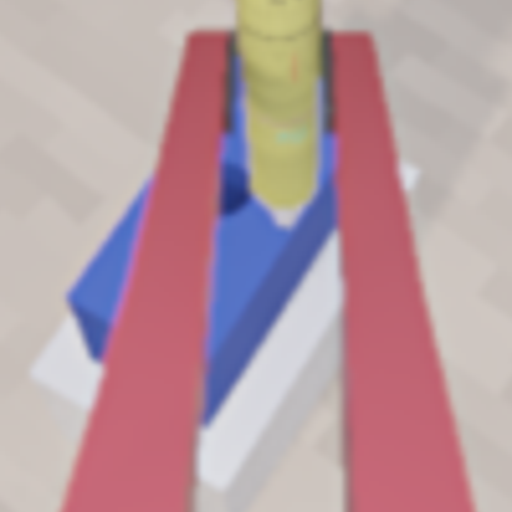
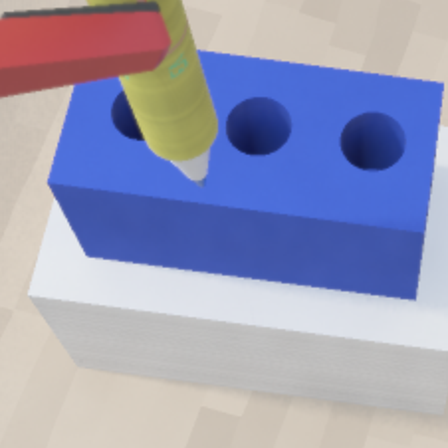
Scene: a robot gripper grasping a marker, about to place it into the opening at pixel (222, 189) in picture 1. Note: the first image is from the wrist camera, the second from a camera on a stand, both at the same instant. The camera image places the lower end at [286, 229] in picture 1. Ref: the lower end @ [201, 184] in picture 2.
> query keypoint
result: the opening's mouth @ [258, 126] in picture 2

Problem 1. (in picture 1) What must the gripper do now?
Shift the marker 12.7 mm to the left and 15.5 mm away from the viewer. Then guide it straight in.
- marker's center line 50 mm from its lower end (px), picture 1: [282, 110]
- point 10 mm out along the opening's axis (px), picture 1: [221, 167]
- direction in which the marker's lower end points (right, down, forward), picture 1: [0.10, 0.48, 0.87]
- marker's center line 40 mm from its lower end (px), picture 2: [164, 80]
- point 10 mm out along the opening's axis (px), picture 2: [255, 103]
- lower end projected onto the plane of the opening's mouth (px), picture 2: [208, 209]
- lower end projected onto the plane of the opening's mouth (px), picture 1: [285, 253]
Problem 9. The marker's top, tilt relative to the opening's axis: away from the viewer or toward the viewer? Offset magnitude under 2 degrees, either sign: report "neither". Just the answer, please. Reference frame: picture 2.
neither
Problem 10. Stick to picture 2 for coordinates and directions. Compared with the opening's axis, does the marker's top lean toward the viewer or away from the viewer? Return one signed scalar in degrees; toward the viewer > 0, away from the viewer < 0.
-1
